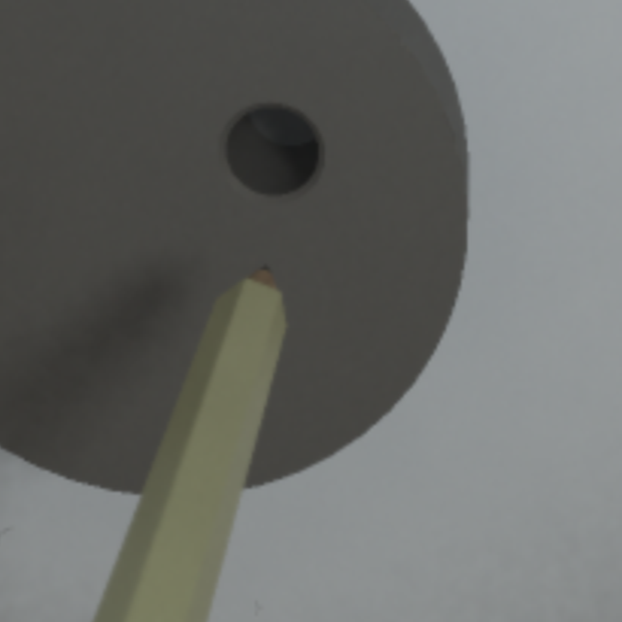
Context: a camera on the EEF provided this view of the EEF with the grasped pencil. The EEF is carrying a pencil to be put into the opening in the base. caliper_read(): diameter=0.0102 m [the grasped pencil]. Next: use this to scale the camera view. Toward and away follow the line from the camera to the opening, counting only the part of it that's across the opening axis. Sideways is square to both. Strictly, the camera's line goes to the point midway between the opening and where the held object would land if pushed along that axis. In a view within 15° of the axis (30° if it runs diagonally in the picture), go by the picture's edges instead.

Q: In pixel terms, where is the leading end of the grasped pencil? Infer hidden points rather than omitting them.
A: [265, 268]
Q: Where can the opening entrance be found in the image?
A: [271, 153]
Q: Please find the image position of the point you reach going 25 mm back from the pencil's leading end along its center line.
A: [241, 342]
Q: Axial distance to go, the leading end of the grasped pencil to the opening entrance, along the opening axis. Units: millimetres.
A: 44 mm
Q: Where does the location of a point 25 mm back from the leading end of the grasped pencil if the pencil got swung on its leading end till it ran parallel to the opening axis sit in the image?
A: [241, 342]
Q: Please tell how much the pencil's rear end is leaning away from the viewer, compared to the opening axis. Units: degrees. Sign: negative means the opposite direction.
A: 0.0
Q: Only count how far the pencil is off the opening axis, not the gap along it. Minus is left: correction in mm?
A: -5 mm
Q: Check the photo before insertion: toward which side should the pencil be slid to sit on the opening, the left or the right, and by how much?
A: The left, 5 mm
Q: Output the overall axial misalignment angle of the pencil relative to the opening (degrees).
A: 0.0
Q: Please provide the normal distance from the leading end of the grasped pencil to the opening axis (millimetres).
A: 5
